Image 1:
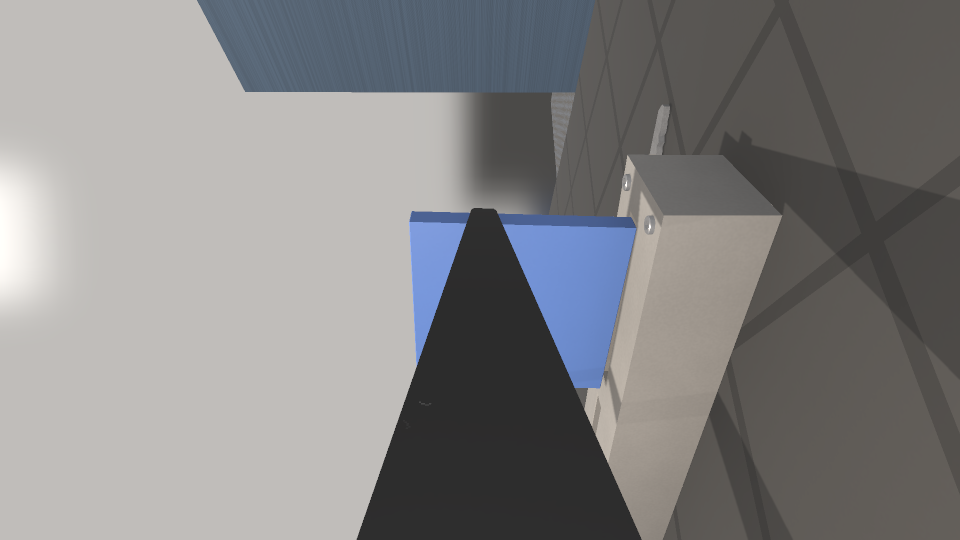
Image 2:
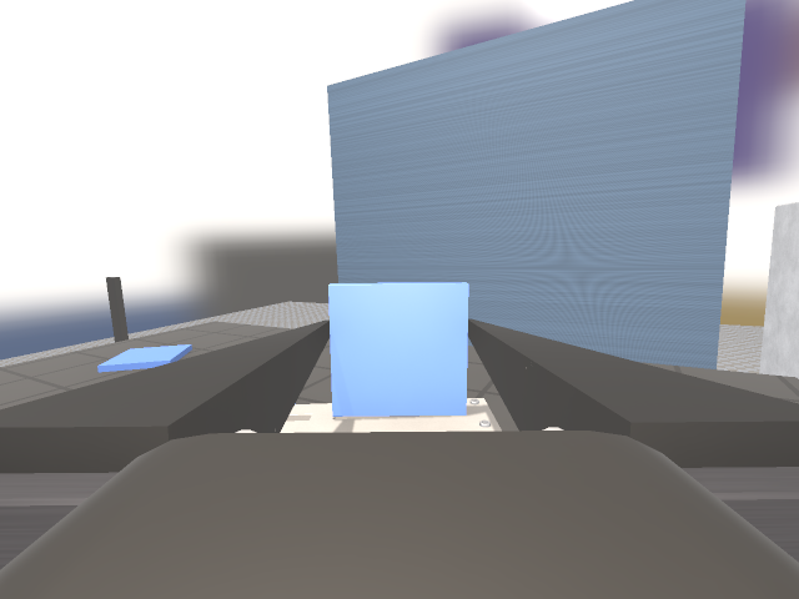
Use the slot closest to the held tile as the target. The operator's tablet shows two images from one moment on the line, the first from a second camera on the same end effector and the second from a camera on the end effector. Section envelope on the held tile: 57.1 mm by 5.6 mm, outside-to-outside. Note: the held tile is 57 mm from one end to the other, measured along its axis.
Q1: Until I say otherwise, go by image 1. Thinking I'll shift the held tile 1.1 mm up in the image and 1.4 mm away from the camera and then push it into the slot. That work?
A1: Yes. It's already straight, so go ahead.
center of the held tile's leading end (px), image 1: (614, 310)
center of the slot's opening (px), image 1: (616, 306)
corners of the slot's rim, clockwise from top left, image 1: (630, 212), (636, 224), (605, 385), (601, 371)
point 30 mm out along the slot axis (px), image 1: (511, 306)
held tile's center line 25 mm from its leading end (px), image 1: (526, 308)
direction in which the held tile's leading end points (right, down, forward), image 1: [1.00, 0.03, 0.02]
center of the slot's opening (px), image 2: (399, 413)
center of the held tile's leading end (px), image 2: (399, 413)
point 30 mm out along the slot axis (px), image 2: (396, 347)
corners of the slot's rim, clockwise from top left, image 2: (335, 413), (463, 408), (466, 414), (332, 419)
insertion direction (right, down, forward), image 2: [0.04, 0.99, 0.14]
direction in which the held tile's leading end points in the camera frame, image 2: [0.01, 0.99, 0.14]
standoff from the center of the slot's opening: 1.0 mm
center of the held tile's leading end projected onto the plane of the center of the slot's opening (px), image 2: (399, 415)
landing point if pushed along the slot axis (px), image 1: (618, 310)
